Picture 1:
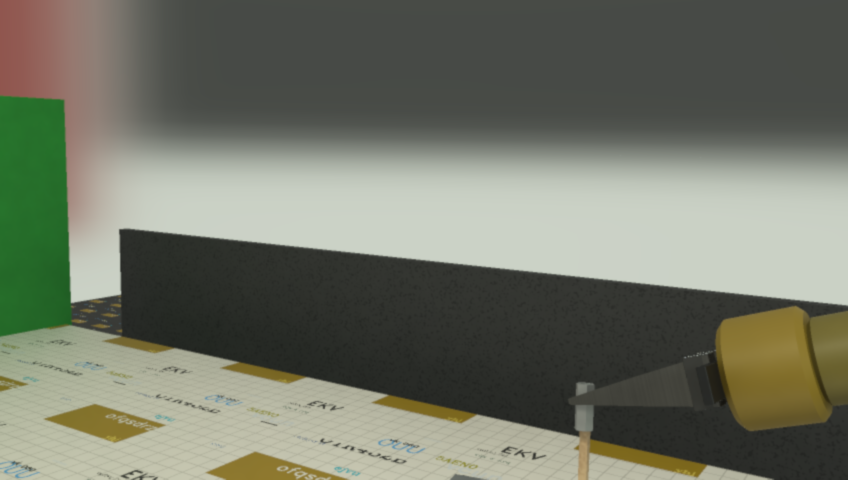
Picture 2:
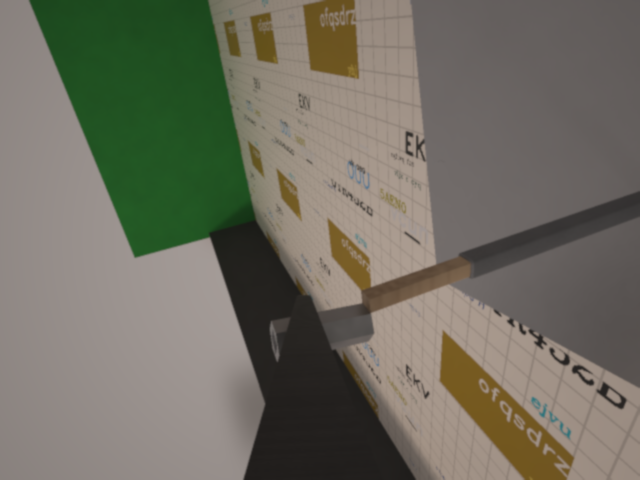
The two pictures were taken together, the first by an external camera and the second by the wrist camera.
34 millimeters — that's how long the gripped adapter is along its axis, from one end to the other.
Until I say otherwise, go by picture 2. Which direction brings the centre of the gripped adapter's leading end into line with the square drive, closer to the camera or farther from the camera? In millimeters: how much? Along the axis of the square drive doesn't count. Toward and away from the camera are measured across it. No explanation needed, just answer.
Closer, 3.9 mm
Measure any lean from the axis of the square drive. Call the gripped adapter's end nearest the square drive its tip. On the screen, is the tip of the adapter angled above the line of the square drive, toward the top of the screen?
No
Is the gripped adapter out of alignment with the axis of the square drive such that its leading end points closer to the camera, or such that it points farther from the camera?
Farther
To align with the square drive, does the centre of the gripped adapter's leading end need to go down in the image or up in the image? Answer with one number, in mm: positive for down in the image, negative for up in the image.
-6.7
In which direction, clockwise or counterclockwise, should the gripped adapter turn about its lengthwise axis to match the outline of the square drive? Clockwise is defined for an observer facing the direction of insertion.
Counterclockwise
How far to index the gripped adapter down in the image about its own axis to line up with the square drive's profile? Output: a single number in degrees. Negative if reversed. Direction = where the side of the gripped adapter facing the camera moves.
-30.4
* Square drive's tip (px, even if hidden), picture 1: (585, 427)
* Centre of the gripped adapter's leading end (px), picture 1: (583, 429)
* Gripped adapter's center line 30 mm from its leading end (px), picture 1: (585, 388)
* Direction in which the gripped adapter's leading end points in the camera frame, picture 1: [-0.05, 1.00, -0.03]
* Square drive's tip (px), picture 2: (365, 301)
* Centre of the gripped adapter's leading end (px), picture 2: (366, 322)
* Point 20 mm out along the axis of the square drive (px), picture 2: (313, 320)
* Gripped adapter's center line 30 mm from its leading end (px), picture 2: (284, 339)
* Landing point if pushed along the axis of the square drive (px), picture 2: (369, 321)
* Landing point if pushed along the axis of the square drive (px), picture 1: (583, 431)
